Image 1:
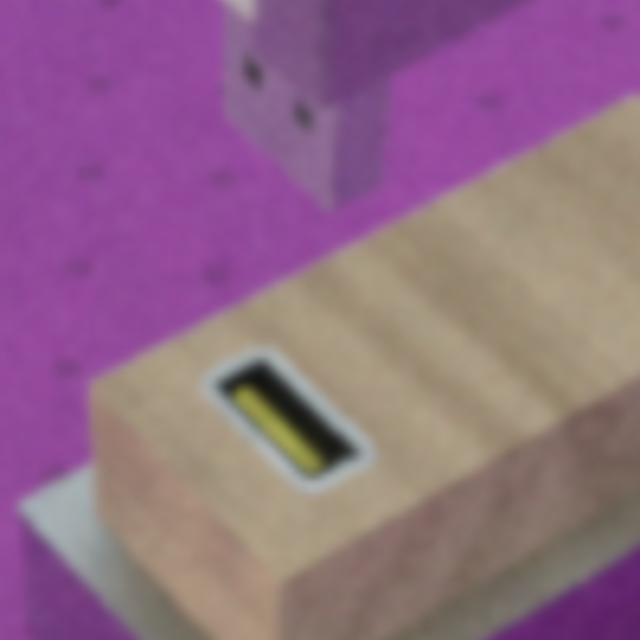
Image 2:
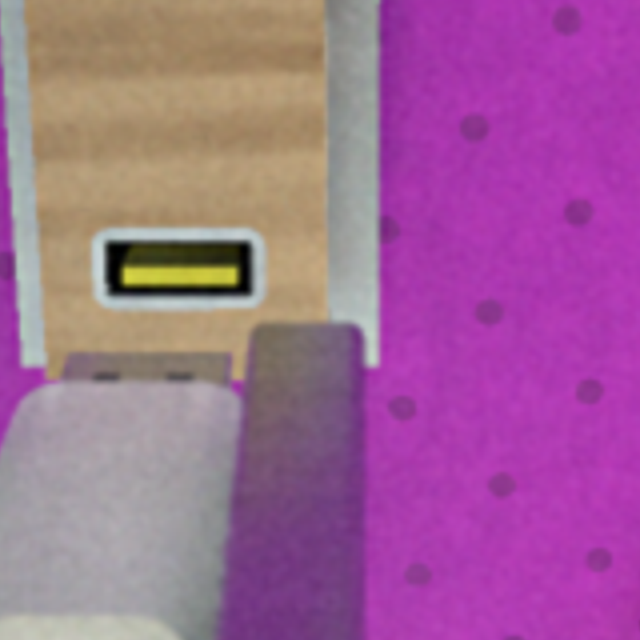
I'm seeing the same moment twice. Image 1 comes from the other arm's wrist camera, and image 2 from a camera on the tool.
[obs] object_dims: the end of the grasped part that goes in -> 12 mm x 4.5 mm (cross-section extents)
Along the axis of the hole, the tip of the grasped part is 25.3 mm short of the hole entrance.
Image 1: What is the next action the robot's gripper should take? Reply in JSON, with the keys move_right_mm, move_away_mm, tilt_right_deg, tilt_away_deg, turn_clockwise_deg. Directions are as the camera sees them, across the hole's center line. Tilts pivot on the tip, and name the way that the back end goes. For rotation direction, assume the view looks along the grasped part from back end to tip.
{"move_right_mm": 0.1, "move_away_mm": 0.0, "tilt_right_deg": 0, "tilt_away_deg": 0, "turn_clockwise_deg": 0}
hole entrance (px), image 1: (286, 418)
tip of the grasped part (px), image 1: (301, 150)
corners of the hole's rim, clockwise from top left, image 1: (209, 383), (263, 354), (364, 454), (310, 484)
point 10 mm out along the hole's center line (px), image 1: (292, 320)
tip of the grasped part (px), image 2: (151, 378)
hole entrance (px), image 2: (178, 269)
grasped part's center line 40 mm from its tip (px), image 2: (86, 634)
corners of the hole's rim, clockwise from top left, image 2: (102, 240), (253, 239), (254, 297), (105, 297)
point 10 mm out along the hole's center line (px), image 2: (169, 308)
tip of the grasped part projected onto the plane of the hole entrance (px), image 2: (178, 269)
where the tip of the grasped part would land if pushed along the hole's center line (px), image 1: (285, 418)
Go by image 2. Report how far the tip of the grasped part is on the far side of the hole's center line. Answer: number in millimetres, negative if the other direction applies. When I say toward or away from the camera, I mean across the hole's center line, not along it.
0.1
